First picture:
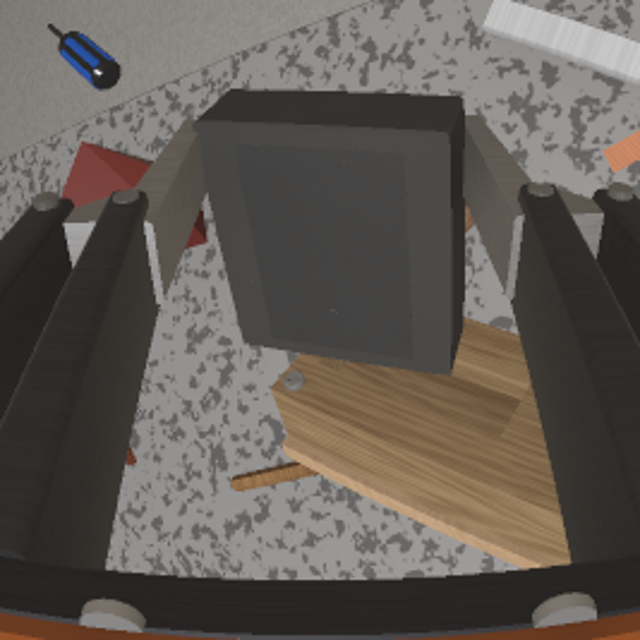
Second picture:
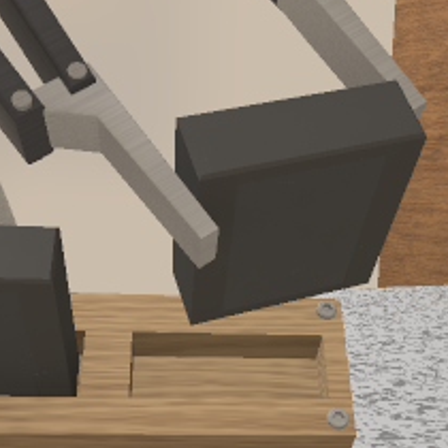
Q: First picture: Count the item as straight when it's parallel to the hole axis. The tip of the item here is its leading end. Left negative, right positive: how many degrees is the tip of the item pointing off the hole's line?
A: -3°
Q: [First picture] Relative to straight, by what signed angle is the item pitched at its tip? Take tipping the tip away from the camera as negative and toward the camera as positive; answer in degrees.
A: +5°
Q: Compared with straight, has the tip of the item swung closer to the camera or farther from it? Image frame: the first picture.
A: closer
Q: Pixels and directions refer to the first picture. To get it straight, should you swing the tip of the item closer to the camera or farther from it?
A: farther
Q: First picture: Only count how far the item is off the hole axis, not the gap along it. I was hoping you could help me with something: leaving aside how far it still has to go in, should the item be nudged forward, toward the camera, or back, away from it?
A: back
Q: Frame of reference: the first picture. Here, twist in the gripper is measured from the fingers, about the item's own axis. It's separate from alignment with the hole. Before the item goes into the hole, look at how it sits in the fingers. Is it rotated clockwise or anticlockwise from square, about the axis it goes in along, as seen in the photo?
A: It's rotated clockwise from square.
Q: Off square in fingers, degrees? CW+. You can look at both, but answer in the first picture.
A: +19°
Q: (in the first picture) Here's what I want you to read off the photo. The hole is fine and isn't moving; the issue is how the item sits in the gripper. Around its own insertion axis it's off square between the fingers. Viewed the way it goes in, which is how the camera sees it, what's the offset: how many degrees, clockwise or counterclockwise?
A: 19 degrees clockwise
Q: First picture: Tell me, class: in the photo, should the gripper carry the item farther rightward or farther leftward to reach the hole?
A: It should carry it farther rightward.
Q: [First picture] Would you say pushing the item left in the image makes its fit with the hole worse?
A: Yes
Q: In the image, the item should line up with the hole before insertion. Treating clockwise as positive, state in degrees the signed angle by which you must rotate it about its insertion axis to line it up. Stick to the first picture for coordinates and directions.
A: +17°
